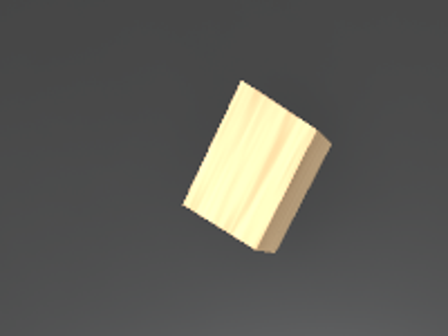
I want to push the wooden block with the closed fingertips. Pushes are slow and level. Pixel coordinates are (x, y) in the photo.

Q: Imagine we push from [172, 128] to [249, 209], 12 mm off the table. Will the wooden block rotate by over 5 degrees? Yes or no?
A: Yes
